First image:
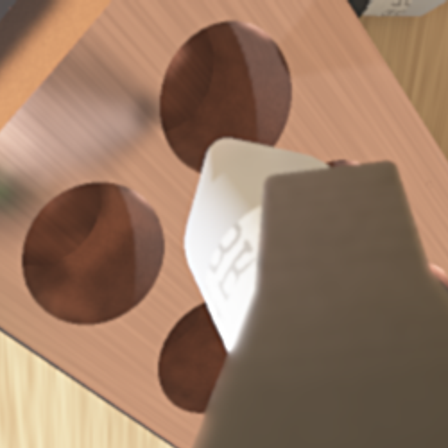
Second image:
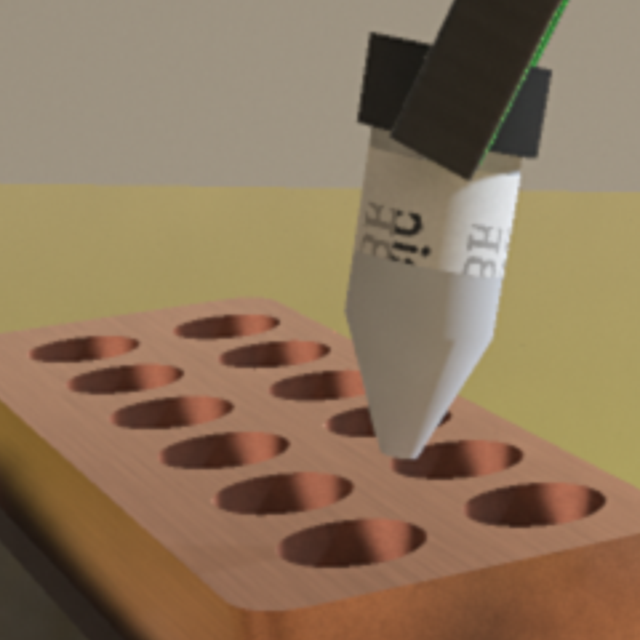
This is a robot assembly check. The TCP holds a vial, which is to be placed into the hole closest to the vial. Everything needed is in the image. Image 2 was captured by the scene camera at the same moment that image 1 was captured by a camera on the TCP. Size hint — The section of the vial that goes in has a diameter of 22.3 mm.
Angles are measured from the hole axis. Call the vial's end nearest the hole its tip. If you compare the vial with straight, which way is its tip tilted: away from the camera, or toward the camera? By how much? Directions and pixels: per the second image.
Toward the camera, 6 degrees
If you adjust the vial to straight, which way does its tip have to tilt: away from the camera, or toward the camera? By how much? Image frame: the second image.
Away from the camera, 6 degrees
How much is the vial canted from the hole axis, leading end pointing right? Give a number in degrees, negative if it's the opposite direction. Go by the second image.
-15
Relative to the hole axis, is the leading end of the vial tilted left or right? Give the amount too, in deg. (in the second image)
15 deg left
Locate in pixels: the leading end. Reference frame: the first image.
[225, 156]
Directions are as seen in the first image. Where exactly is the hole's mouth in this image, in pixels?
[228, 102]
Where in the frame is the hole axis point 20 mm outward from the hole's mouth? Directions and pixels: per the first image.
[297, 136]
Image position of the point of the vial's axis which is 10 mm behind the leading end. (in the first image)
[246, 192]
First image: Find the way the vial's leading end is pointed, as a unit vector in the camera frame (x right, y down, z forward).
[-0.34, -0.68, 0.65]
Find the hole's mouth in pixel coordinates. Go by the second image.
[352, 542]
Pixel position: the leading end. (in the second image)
[398, 454]
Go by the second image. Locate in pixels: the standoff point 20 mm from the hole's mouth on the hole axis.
[336, 416]
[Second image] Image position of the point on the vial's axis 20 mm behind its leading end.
[418, 324]
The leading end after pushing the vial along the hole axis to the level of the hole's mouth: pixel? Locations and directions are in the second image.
[407, 536]
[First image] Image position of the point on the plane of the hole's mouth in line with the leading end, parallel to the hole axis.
[184, 132]
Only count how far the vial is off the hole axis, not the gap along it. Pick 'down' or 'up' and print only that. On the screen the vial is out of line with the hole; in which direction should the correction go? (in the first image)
up
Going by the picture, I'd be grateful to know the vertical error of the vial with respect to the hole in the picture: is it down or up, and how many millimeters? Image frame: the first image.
Down, 7.1 mm
